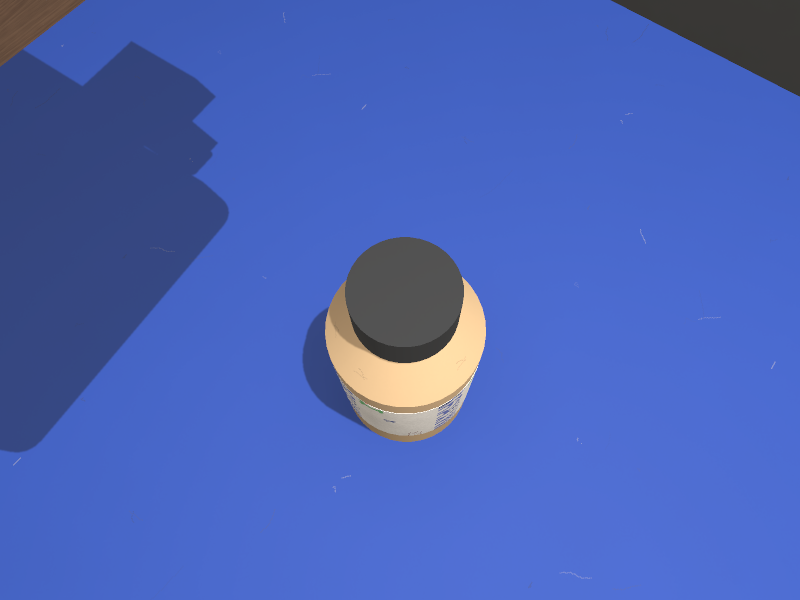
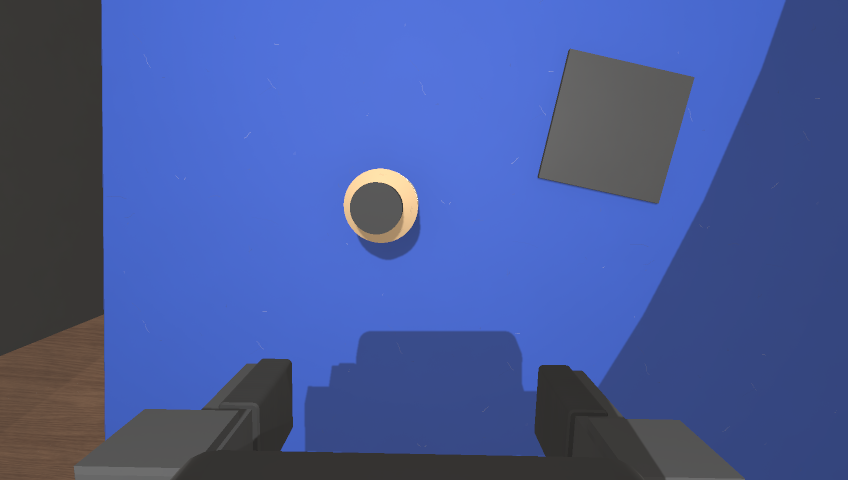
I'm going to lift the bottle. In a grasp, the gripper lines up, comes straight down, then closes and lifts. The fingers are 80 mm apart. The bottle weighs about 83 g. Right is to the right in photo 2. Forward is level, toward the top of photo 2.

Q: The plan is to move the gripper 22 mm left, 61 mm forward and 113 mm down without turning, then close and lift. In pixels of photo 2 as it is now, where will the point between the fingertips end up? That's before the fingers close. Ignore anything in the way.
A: (380, 200)

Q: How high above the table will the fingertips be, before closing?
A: 68 mm

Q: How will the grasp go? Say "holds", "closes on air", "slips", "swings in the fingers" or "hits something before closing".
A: holds

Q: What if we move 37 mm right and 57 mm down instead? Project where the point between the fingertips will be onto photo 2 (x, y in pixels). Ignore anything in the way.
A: (495, 334)

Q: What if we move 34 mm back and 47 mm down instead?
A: (416, 415)

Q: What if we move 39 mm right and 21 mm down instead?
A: (519, 369)

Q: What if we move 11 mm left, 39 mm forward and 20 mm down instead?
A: (386, 269)

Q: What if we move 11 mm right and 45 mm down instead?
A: (440, 345)

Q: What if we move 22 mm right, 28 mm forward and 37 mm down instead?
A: (468, 287)
